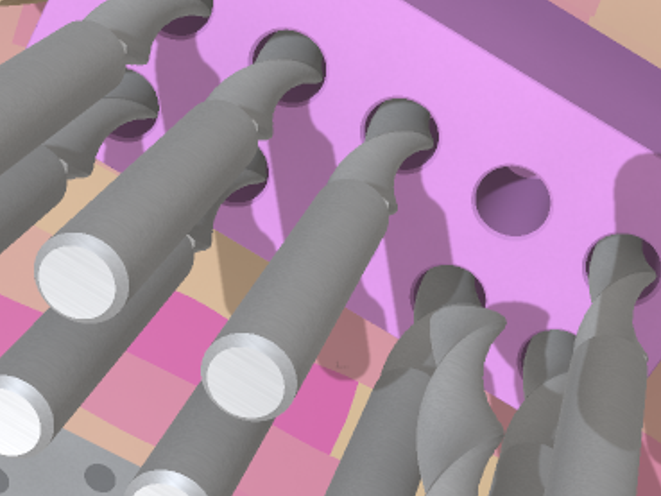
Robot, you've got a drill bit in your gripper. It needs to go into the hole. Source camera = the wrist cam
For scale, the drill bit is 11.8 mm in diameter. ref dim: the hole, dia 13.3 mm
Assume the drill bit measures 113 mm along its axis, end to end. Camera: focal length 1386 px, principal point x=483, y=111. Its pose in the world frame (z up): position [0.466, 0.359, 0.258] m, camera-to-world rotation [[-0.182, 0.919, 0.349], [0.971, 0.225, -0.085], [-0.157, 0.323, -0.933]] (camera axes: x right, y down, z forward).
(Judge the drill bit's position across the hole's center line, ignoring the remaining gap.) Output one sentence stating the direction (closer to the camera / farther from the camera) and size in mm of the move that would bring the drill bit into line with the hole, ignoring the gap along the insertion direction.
Move it 5.3 mm closer to the camera.
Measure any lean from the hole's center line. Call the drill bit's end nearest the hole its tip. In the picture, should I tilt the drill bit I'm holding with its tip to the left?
No
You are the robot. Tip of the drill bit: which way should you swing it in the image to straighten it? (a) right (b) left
a
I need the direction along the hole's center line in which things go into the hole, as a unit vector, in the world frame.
[0.00, 0.00, -1.00]
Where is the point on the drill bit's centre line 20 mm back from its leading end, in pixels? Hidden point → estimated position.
x=463, y=392
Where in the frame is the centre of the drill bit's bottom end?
x=468, y=321
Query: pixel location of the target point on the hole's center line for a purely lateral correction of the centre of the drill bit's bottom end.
x=480, y=292
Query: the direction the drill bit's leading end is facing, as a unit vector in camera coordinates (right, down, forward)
[0.02, -0.35, 0.93]
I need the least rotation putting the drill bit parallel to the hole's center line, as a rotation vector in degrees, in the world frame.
[8, 0, 0]
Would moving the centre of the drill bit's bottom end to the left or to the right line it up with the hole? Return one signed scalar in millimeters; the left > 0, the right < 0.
-0.2
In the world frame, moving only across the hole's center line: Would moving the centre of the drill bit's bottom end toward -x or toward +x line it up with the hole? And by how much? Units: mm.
5.3 mm -x
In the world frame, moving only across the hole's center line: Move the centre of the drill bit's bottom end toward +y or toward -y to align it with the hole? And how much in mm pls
0.8 mm +y
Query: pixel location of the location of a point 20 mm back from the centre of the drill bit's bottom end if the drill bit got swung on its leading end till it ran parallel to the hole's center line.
x=444, y=388
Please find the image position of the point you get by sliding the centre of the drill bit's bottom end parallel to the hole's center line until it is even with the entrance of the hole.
x=502, y=228
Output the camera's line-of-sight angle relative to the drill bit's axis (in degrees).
29
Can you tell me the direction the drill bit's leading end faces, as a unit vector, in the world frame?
[0.00, -0.14, -0.99]
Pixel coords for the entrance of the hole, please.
x=512, y=202
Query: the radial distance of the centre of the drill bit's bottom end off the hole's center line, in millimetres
5.3
